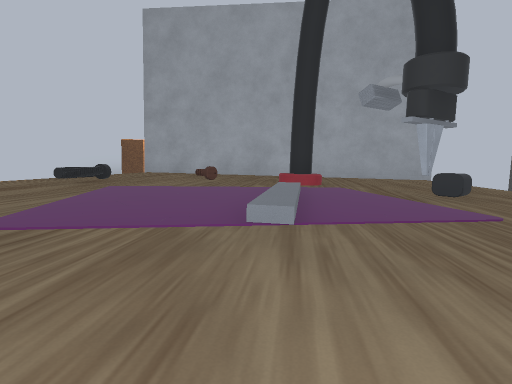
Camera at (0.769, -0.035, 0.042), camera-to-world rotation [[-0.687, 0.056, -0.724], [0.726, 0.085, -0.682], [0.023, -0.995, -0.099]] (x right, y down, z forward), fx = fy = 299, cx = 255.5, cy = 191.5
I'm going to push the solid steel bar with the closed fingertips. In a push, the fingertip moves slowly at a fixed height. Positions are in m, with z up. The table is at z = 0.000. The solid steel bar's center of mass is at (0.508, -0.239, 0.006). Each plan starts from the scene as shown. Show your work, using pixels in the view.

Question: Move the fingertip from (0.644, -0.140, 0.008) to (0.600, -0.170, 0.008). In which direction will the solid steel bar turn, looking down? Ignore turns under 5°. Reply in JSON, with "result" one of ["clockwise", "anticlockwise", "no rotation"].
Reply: Center of mass: (283, 195)
Path: (271, 223) to (278, 208)
Looking along the push, its line passes 0.004 m right of the center of mass.
That leaves almost no lever to turn it.
Answer: {"result": "no rotation"}

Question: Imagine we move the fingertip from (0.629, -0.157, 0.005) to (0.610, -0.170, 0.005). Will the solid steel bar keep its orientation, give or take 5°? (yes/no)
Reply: Center of mass: (283, 195)
Path: (265, 220) to (270, 214)
Looking along the push, its line passes 0.001 m left of the center of mass.
That leaves almost no lever to turn it.
Answer: yes

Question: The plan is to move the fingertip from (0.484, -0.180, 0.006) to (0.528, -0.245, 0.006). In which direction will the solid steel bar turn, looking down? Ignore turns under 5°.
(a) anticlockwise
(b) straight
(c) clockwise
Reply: Center of mass: (283, 195)
Path: (342, 199) to (267, 195)
Looking along the push, its line passes 0.013 m left of the center of mass.
Pushing on the left turns it clockwise.
Answer: c

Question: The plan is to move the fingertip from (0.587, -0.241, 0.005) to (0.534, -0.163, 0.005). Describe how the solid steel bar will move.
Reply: Center of mass: (283, 195)
Path: (228, 201) to (333, 206)
Looking along the push, its line passes 0.064 m right of the center of mass.
Pushing on the right turns it counterclockwise.
Answer: It slides, and turns counterclockwise by about 30° (seen from above).

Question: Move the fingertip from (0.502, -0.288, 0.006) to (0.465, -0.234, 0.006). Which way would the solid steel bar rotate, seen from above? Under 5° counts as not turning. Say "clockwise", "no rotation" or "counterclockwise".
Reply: Center of mass: (283, 195)
Path: (254, 191) to (308, 193)
Looking along the push, its line passes 0.033 m left of the center of mass.
Pushing on the left turns it clockwise.
Answer: clockwise

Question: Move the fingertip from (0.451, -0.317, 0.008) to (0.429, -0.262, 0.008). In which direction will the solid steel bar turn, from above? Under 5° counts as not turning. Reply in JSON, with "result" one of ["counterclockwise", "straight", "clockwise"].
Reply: Center of mass: (283, 195)
Path: (264, 186) to (305, 188)
Looking along the push, its line passes 0.082 m left of the center of mass.
Pushing on the left turns it clockwise.
Answer: {"result": "clockwise"}
